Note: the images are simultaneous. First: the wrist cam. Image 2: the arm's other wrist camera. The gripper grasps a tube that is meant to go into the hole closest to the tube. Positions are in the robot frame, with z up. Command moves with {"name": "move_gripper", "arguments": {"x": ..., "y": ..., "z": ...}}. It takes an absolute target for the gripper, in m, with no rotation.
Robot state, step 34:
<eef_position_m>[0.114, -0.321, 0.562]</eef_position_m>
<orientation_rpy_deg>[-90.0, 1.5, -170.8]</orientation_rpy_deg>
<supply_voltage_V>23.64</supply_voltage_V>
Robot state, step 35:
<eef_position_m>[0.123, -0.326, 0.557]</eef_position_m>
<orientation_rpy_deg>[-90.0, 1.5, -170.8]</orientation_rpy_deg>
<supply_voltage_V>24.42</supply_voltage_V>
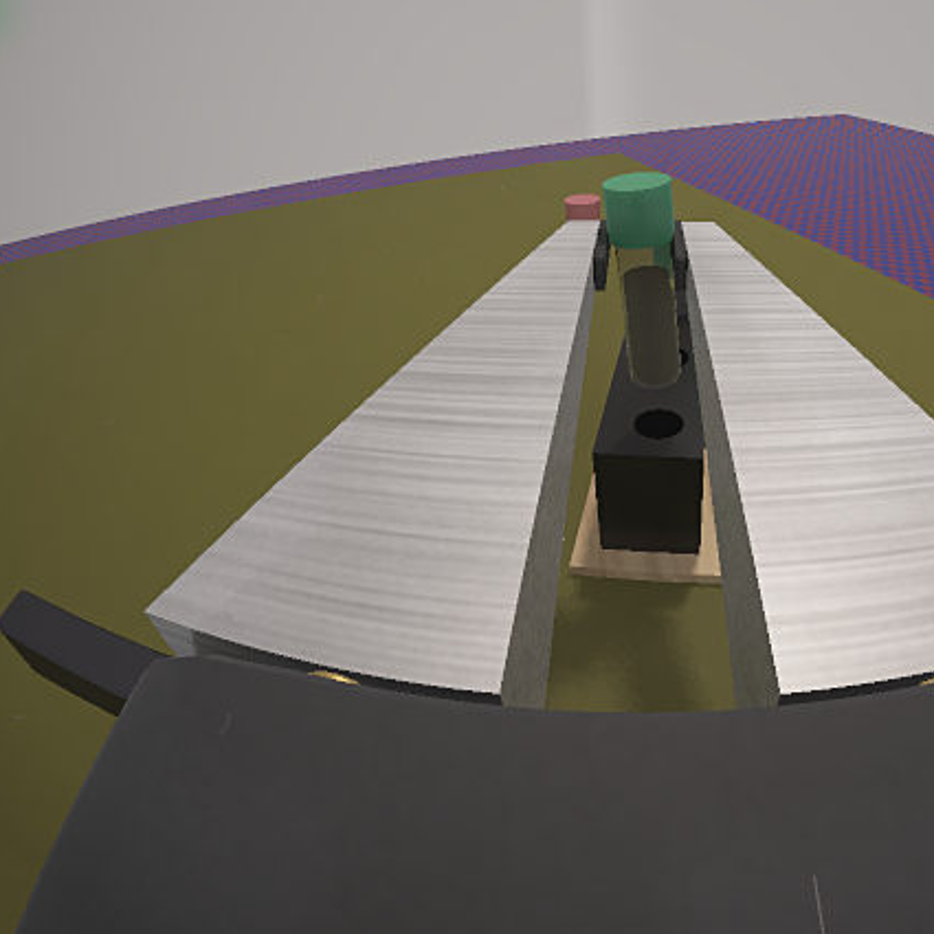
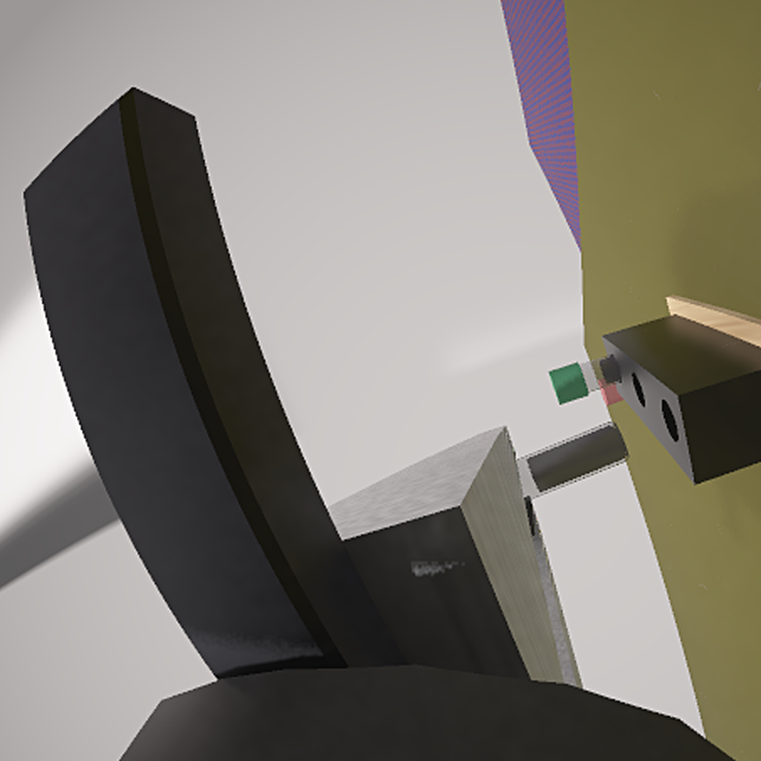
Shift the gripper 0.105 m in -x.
{"name": "move_gripper", "arguments": {"x": 0.018, "y": -0.326, "z": 0.557}}

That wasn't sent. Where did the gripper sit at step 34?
[0.114, -0.321, 0.562]

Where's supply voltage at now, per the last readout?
24.42 V
